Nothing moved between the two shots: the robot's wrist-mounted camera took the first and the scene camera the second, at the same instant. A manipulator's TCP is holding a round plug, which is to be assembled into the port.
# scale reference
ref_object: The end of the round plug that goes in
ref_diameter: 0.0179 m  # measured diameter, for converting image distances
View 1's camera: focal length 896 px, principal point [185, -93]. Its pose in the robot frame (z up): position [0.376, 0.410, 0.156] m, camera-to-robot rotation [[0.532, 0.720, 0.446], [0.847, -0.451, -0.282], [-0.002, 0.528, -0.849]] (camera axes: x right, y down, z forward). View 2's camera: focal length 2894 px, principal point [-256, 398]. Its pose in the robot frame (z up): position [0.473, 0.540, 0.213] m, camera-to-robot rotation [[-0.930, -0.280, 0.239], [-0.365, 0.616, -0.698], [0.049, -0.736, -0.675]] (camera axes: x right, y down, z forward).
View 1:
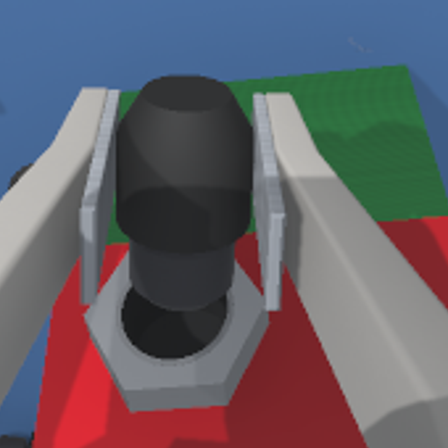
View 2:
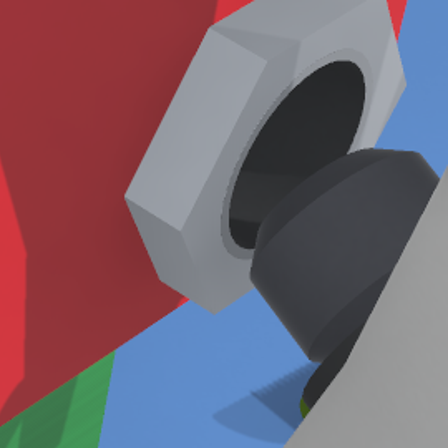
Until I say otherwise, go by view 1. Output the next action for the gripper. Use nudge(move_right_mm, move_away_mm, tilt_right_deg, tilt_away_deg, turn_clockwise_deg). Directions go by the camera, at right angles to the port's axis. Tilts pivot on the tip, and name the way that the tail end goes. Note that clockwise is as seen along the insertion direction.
nudge(-1.9, -0.9, -12, -18, 0)
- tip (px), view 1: [181, 287]
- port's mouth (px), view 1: [174, 308]
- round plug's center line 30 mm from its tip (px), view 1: [185, 125]
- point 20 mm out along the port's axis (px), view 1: [157, 233]
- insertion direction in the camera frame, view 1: [0.13, 0.84, 0.52]
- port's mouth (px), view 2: [297, 155]
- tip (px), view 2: [318, 195]
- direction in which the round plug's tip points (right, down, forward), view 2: [-0.52, -0.79, 0.32]
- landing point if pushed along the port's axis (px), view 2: [283, 174]
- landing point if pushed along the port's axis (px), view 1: [183, 301]
